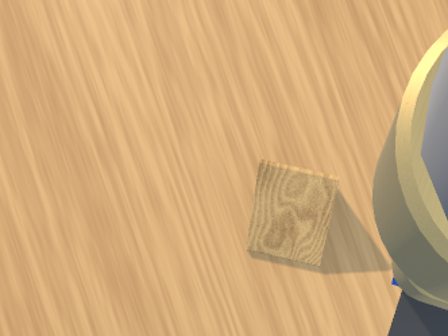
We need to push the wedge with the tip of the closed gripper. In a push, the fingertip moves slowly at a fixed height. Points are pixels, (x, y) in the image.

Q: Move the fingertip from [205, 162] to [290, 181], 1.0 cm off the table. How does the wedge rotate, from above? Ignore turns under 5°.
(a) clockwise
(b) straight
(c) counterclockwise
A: a
